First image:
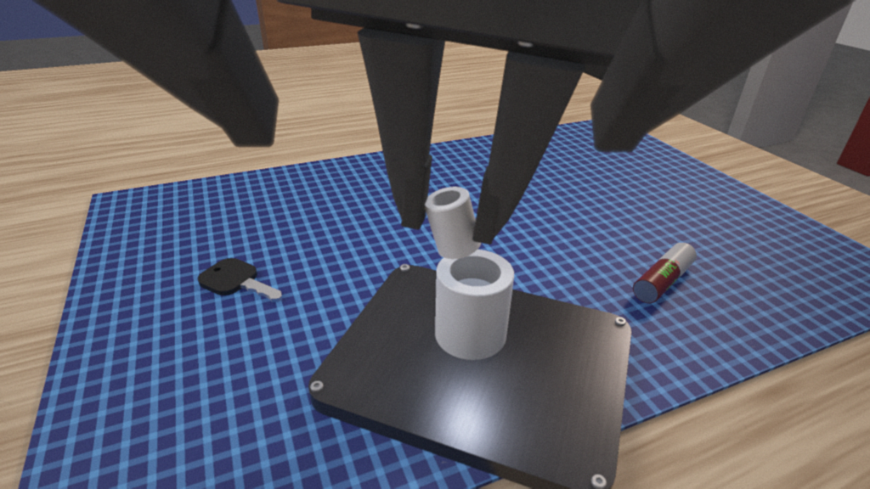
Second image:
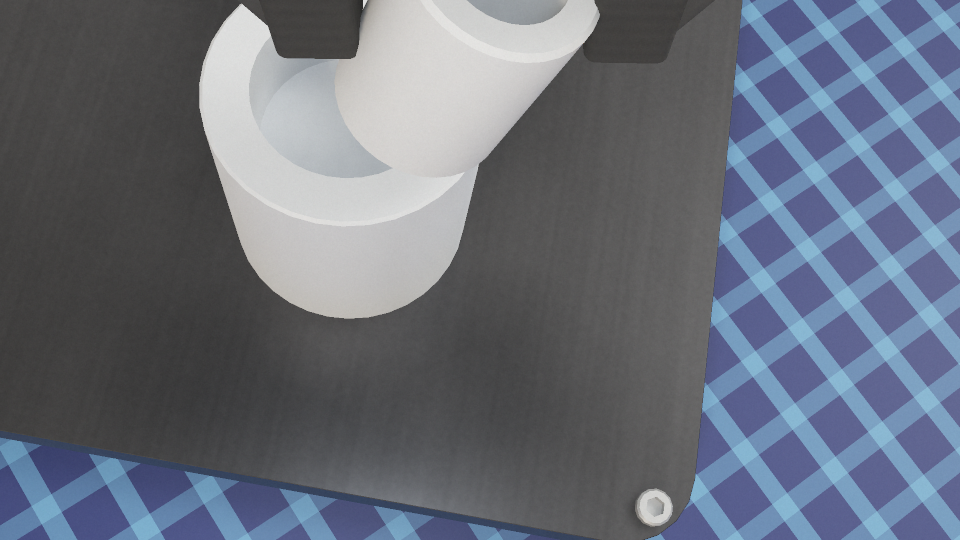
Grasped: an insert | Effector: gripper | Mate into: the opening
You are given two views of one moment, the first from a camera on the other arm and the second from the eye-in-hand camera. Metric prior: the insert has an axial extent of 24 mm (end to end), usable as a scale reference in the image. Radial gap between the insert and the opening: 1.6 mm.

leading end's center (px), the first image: (459, 245)
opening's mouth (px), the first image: (475, 270)
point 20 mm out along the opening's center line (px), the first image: (478, 231)
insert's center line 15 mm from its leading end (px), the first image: (451, 216)
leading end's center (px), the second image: (421, 96)
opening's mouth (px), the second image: (347, 88)
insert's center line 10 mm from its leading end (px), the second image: (453, 47)
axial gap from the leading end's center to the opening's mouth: 8 mm
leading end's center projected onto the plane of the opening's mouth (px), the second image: (417, 131)
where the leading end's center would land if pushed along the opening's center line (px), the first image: (458, 261)

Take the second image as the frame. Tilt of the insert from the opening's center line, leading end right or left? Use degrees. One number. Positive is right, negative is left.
-15

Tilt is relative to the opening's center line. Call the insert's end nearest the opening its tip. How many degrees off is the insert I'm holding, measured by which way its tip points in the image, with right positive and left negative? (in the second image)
-15°

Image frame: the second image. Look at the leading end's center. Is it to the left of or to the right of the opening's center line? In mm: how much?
8 mm right

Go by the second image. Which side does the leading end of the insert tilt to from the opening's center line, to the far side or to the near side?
near side

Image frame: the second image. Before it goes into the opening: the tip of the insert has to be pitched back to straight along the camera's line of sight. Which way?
Away from the lens

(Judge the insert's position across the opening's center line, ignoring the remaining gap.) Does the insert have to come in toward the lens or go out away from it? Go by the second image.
out

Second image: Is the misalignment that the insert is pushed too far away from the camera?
No

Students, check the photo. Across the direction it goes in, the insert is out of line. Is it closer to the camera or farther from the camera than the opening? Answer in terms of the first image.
Farther

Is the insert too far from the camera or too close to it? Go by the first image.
Too far from the camera, by 6 mm.
